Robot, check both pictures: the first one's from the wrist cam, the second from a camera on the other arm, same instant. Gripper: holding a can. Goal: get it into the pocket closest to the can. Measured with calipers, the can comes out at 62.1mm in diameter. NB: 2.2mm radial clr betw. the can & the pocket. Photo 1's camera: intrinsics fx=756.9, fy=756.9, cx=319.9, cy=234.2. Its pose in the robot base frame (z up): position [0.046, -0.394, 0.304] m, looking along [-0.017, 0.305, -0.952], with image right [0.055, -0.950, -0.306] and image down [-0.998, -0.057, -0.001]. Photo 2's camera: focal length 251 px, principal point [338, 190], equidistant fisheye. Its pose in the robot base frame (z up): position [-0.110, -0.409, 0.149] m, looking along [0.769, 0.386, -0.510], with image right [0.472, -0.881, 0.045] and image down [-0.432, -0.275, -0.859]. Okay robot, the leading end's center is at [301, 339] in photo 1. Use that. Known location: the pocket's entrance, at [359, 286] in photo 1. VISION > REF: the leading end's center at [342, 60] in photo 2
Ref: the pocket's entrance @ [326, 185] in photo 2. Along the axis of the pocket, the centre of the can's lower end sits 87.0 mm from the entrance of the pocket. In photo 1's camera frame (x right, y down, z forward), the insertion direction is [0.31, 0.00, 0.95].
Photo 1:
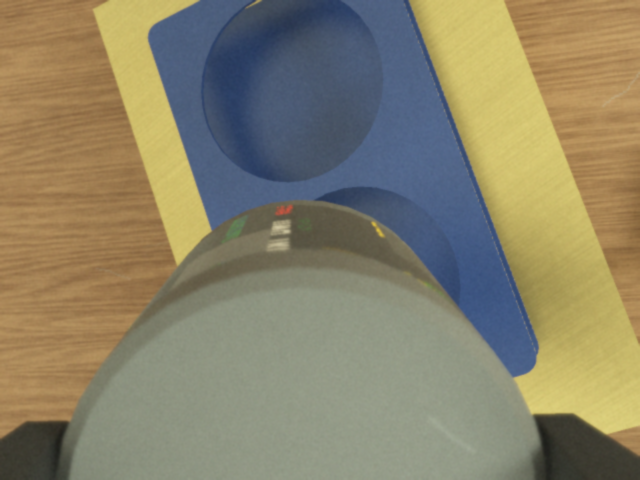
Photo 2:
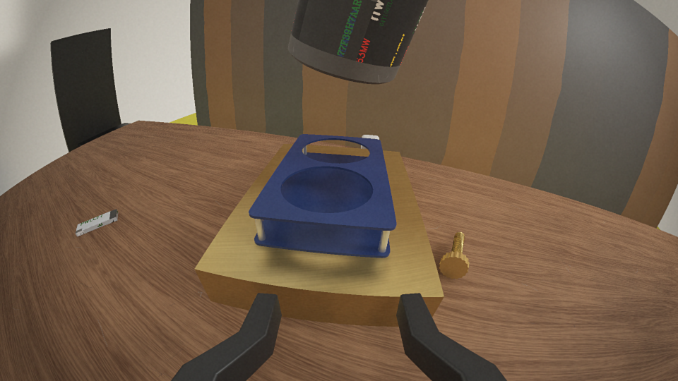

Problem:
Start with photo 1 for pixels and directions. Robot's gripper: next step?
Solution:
Swing the can's back end 19° left and 9° toward the top of the picture, pivoting on its leading end. Move the can 10 mm left and 6 mm toward the top of the picture. Then push it straight in.
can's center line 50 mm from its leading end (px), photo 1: [302, 435]
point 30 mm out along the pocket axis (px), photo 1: [333, 292]
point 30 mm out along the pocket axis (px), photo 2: [327, 146]
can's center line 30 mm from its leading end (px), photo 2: [358, 11]
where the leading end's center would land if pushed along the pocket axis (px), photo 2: [335, 193]
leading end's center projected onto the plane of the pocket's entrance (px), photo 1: [388, 304]
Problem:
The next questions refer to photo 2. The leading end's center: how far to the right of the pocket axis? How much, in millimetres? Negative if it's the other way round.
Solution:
6
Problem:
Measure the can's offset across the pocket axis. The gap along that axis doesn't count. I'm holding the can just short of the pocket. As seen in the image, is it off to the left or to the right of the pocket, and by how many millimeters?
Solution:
To the right, 6 mm
